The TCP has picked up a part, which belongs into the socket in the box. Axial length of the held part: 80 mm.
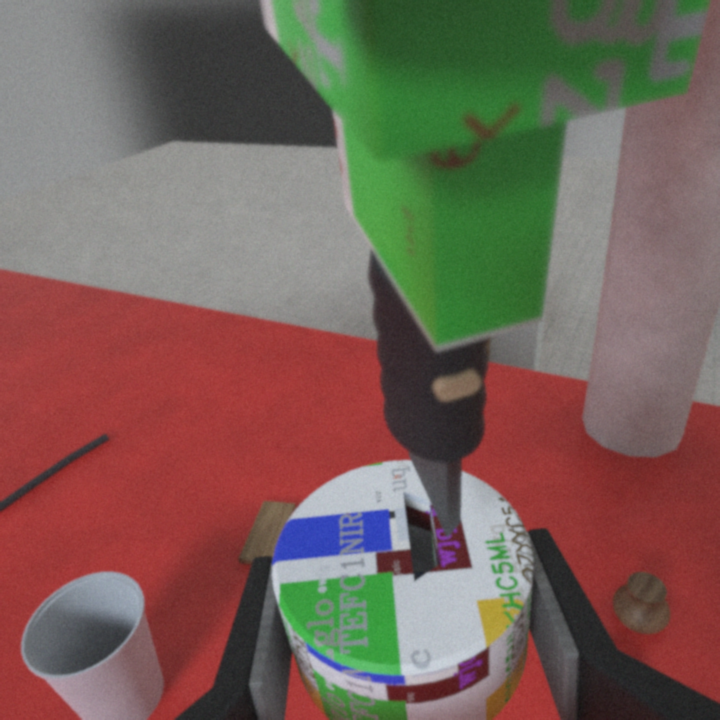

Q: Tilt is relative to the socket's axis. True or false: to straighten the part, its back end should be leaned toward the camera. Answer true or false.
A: false

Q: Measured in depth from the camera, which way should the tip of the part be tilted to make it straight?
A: Toward the camera

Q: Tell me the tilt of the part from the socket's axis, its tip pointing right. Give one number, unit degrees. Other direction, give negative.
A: -1

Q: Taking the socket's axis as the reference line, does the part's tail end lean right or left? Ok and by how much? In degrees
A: right, 1 deg

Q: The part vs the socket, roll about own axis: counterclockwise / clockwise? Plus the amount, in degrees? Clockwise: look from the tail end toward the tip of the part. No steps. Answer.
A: counterclockwise, 14 deg

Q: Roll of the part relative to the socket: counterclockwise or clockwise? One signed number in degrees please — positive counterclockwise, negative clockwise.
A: +14

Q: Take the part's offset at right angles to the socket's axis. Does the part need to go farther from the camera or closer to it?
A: Farther from the camera, by 2.8 mm.

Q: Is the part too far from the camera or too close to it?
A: Too close to the camera, by 2.8 mm.
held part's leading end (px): [435, 493]
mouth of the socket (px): [421, 531]
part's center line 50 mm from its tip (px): [426, 211]
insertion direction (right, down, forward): [0.11, 0.84, 0.53]
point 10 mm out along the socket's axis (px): [417, 490]
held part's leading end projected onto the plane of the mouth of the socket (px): [438, 543]
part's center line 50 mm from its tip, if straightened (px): [415, 184]
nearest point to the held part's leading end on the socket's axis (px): [417, 481]
